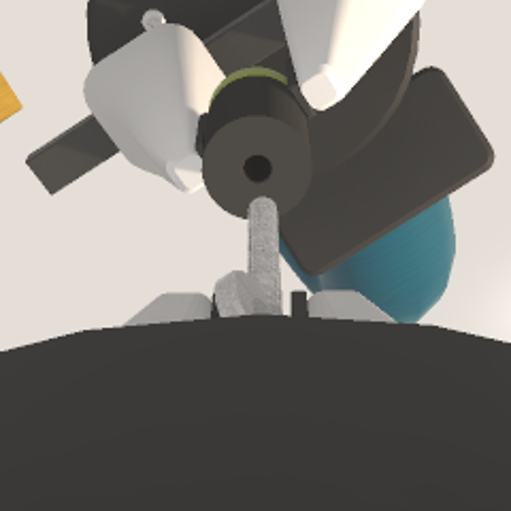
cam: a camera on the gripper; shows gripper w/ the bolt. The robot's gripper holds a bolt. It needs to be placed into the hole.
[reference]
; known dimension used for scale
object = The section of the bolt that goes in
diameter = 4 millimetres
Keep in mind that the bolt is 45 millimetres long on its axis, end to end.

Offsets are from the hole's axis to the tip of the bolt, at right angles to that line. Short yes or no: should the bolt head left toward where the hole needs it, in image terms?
Yes
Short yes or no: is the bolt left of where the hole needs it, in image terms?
No
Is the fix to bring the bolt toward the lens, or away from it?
Away from the lens, 1 mm.
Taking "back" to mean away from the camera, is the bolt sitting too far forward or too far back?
too far forward
